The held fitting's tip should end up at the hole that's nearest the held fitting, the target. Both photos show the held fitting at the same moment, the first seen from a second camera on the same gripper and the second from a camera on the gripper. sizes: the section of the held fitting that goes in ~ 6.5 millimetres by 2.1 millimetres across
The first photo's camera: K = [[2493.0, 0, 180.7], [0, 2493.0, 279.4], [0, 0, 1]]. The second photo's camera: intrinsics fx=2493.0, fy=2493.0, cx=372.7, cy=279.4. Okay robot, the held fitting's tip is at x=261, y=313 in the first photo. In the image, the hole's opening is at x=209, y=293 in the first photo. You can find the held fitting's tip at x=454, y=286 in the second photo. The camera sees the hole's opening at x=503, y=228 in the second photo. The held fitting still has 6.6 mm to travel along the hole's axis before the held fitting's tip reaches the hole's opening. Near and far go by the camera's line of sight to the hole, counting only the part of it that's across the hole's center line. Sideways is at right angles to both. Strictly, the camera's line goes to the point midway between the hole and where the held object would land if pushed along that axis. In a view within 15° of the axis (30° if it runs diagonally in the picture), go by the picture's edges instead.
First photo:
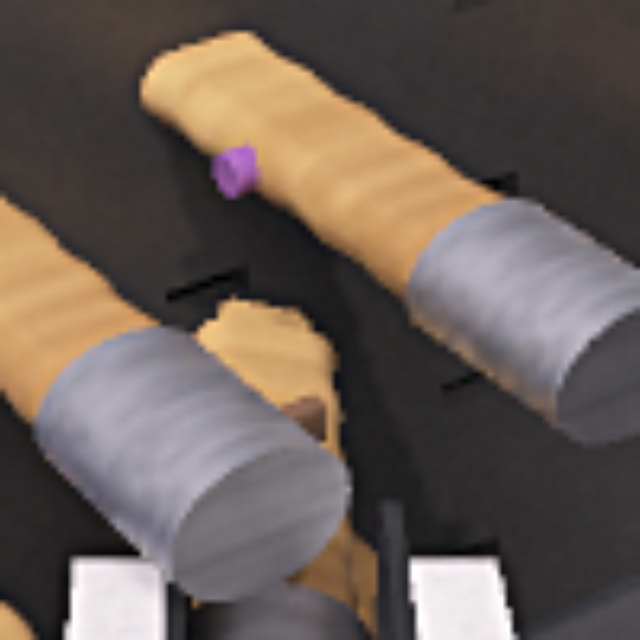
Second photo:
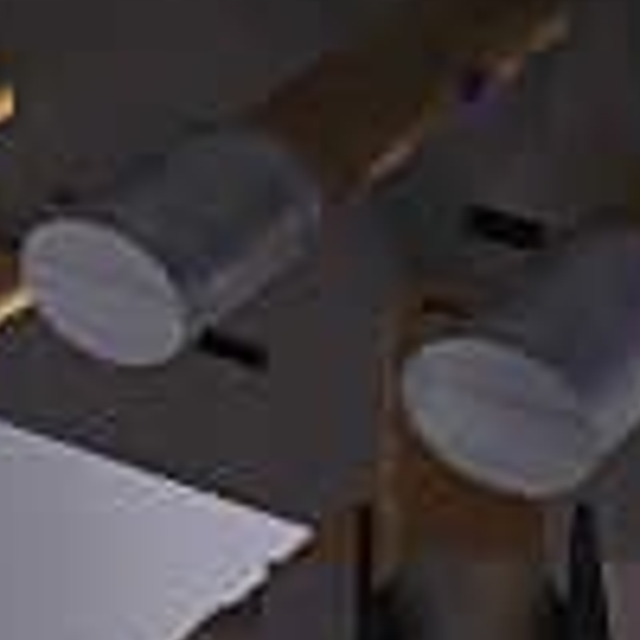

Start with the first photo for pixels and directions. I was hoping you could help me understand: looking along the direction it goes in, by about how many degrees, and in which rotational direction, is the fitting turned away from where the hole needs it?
14.5° clockwise
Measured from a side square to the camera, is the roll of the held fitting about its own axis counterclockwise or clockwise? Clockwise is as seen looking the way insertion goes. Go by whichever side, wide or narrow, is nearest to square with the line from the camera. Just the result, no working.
clockwise
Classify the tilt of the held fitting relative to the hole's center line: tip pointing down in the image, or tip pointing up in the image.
up
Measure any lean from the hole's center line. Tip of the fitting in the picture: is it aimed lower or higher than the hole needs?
higher
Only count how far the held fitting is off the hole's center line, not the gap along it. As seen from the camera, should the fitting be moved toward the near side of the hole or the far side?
far
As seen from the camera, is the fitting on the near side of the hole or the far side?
near
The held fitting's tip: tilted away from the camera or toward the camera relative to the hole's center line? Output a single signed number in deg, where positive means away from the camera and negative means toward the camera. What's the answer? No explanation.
22.7
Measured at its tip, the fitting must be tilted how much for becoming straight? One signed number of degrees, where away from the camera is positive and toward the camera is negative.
-22.7°
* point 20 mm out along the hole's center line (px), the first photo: x=367, y=421
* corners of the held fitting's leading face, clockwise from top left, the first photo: x=231, y=298, x=296, y=311, x=290, y=328, x=226, y=316
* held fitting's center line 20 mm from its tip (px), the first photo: x=269, y=476
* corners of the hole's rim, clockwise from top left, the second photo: x=460, y=201, x=546, y=224, x=546, y=256, x=461, y=232
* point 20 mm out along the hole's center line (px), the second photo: x=355, y=355
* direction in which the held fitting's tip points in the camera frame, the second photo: [0.00, -0.51, 0.86]
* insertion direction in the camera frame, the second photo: [0.53, -0.44, 0.73]
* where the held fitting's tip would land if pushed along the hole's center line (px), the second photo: x=500, y=246
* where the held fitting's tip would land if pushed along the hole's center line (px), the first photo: x=211, y=274
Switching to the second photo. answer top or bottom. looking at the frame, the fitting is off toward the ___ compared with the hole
bottom
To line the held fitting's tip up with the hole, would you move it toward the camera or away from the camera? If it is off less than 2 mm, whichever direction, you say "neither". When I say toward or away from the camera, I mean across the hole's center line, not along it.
neither
